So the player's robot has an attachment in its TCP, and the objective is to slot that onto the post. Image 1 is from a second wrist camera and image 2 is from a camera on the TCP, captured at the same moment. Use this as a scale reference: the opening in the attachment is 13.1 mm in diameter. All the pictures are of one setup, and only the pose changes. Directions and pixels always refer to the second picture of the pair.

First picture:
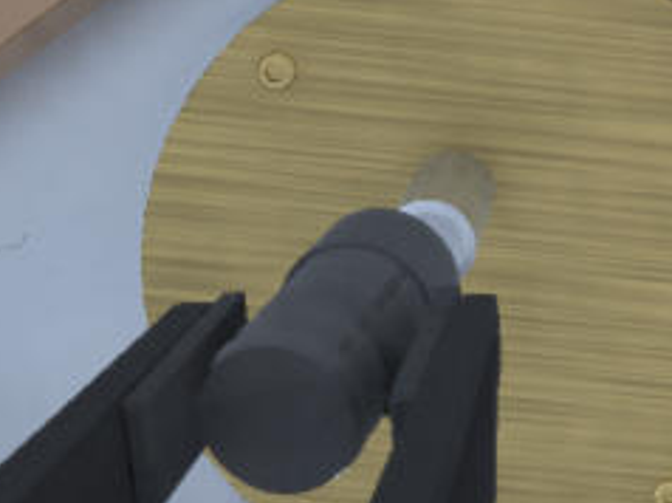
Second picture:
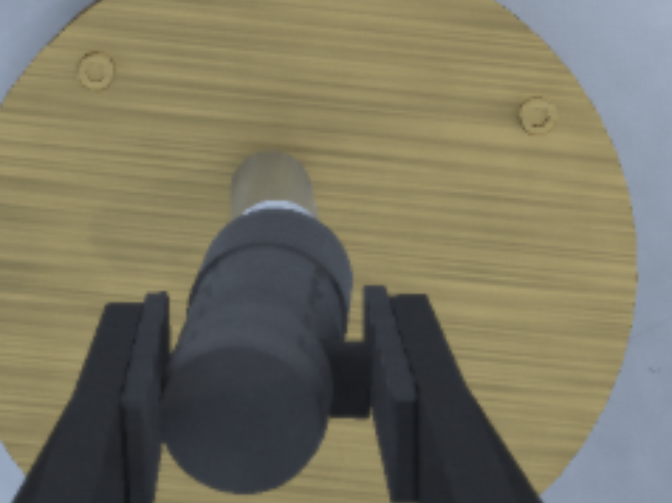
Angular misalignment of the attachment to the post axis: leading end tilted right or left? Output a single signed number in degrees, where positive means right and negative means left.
7

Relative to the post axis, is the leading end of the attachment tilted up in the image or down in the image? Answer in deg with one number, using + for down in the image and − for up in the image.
-3

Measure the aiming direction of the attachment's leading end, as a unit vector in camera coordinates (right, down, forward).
[0.13, -0.34, 0.93]

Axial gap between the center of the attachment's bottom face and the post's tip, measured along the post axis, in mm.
30 mm

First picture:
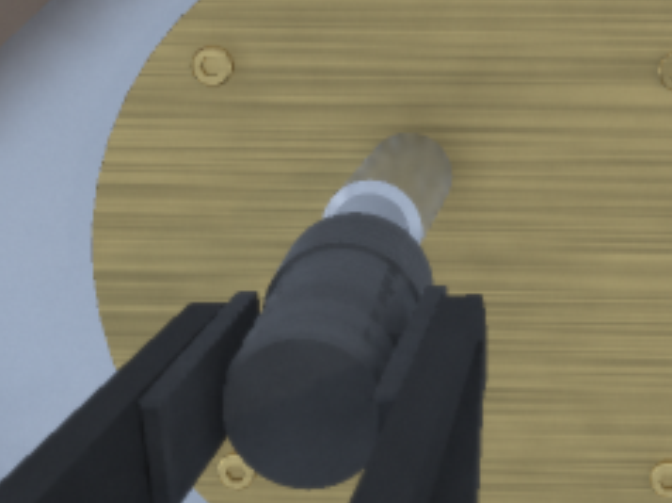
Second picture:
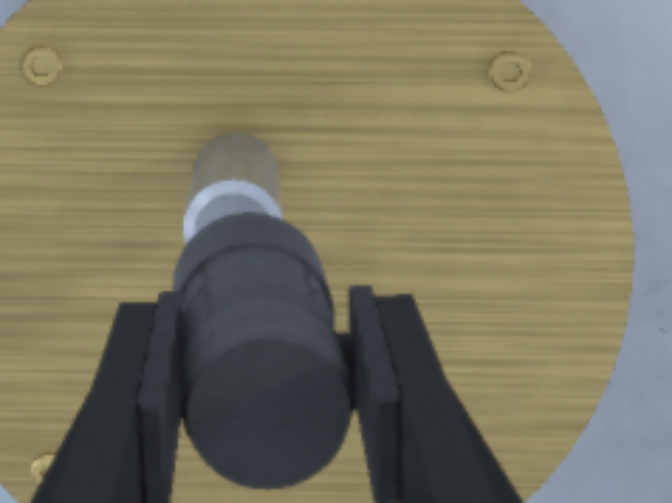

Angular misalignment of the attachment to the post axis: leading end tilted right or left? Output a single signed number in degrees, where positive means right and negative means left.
-3

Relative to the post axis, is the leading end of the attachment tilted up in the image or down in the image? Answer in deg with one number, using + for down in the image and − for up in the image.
-2

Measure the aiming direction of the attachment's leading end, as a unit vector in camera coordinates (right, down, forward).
[-0.02, -0.31, 0.95]

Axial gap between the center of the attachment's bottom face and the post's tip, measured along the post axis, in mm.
19 mm

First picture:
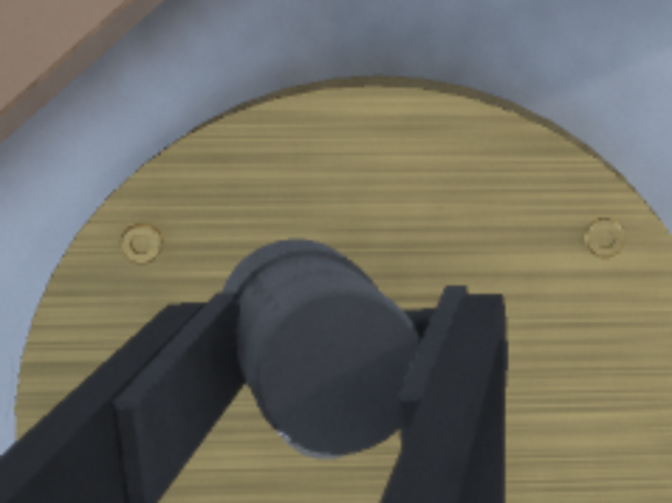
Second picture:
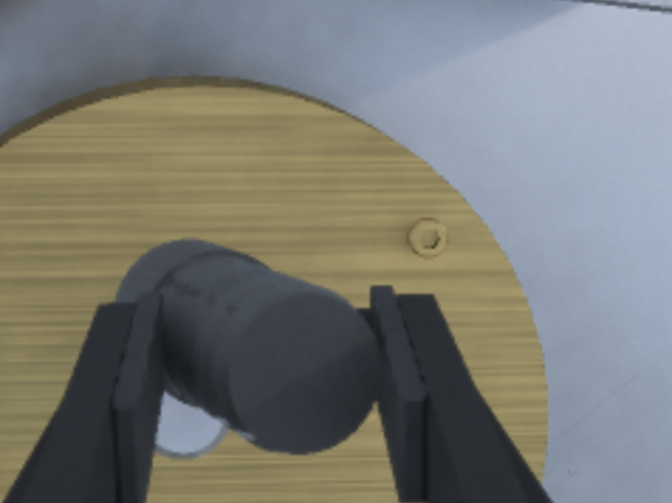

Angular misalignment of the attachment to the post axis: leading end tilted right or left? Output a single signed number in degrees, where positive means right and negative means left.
-13

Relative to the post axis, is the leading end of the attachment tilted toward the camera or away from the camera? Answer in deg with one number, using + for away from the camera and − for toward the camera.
2

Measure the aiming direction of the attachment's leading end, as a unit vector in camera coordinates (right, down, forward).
[-0.29, -0.13, 0.95]

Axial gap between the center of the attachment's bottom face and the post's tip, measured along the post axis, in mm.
17 mm

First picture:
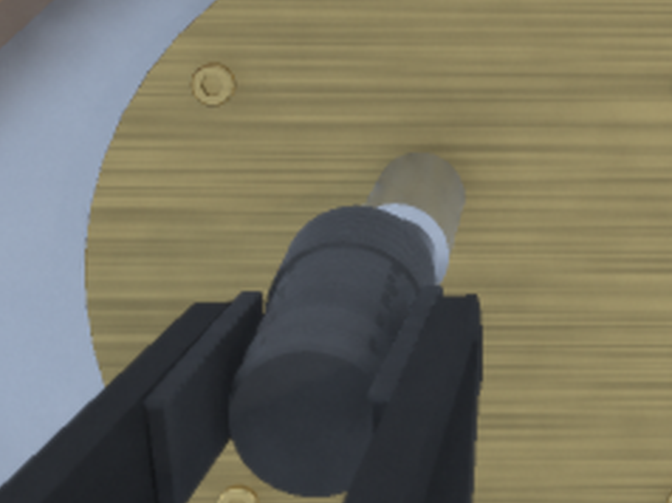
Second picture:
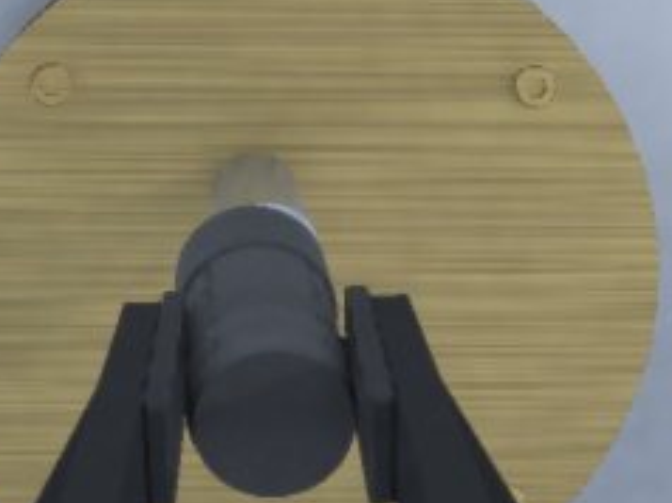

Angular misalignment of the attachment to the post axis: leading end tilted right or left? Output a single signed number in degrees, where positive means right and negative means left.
0

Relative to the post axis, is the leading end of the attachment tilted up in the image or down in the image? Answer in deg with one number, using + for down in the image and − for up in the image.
-5

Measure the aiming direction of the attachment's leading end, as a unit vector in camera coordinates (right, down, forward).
[-0.03, -0.36, 0.93]

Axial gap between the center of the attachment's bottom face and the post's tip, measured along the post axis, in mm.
11 mm

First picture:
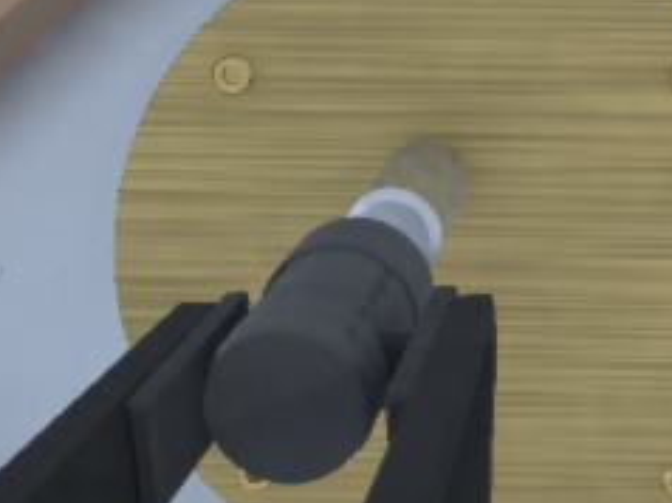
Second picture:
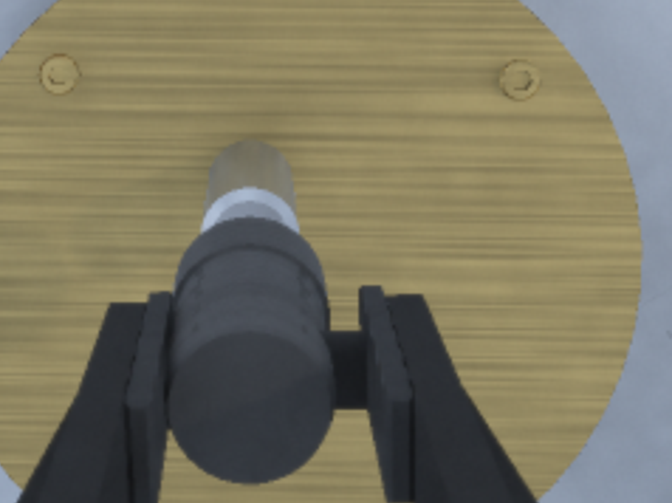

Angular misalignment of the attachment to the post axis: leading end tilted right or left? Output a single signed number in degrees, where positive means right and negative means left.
0

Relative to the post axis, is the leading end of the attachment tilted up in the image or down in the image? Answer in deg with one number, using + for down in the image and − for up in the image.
0

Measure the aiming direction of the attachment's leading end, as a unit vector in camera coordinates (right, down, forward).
[0.03, -0.28, 0.96]

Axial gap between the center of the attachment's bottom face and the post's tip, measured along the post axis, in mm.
22 mm
